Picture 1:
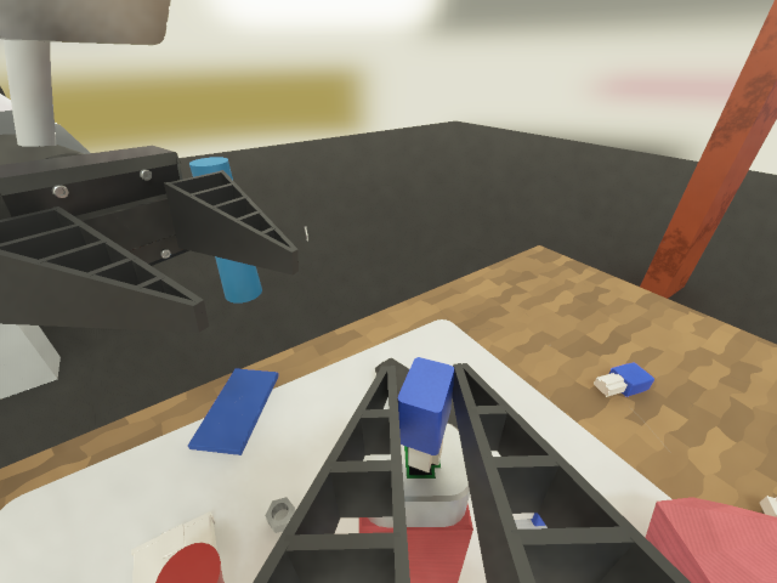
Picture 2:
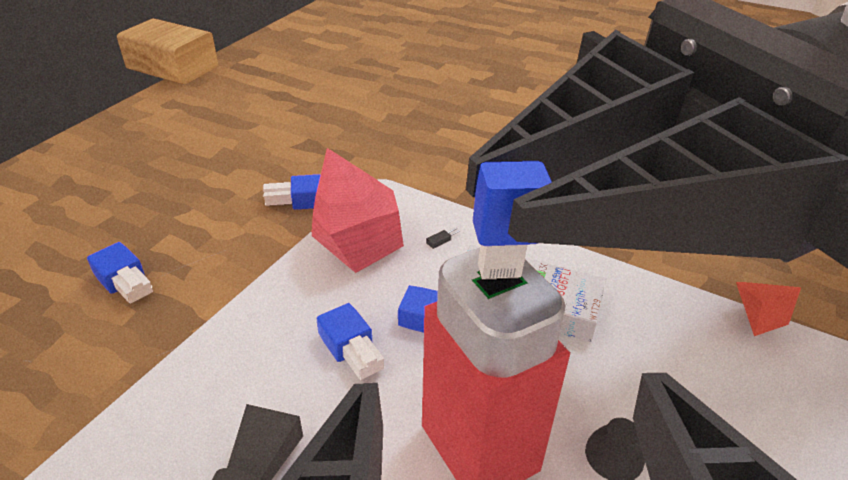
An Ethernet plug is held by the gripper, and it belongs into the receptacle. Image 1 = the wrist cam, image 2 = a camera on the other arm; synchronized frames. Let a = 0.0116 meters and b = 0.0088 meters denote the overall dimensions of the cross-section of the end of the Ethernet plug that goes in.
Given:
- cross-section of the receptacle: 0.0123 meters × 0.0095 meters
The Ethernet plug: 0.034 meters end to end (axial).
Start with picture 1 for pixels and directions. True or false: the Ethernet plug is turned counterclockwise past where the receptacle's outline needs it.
False
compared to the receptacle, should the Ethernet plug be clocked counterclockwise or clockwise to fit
counterclockwise
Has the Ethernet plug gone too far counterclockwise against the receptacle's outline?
No
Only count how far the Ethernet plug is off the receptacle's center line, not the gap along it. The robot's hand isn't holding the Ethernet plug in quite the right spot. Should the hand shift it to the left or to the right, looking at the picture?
It should shift it to the left.
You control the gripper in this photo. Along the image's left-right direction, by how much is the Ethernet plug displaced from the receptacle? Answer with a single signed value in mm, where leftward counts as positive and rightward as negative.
-1.4 mm
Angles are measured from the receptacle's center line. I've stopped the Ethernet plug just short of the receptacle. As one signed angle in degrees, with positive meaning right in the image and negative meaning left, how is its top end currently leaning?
-2°
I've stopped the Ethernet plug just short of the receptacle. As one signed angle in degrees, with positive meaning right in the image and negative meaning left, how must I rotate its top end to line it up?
2°
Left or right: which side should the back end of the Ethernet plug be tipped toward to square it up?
Right
